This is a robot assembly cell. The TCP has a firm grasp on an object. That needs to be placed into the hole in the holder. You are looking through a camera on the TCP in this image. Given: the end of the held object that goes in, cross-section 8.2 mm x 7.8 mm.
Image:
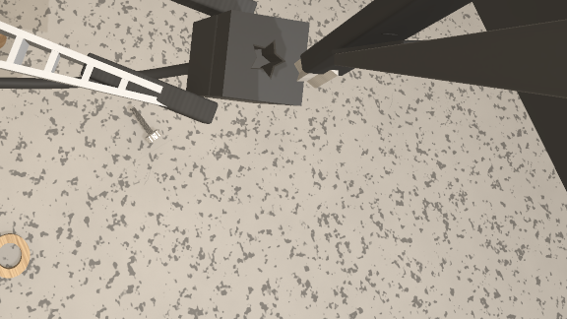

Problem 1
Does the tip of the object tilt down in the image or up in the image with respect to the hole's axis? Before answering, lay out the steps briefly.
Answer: Tip at [307, 73]
30 mm back along its center line: [397, 15]
If it were straight, that would be at [422, 68]
The difference has a component of 55.1 px up in the image
At about 5.15 px/mm, that's 55.1 / 5.15 = 10.7 mm
Its back end leans asin(10.7 / 30) = 21° that way, so its tip points down in the image
Answer: Down
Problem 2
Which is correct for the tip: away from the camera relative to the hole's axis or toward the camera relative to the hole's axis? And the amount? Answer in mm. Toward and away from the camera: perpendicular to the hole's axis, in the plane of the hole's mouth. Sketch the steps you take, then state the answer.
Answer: Tip at [307, 73], hole at [267, 58]
Gap along the axis ≈ 10.9 mm
Pushed straight in, it lands at [280, 75]
Its miss has a component of 11.9 px away from the camera
Scale that way ≈ 3.14 px/mm
Offset = 11.9 / 3.14 = 3.8 mm
Answer: Away, 3.8 mm
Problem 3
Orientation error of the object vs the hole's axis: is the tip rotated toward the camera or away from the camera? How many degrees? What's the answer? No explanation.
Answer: Away, 5 deg
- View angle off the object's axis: 39 deg
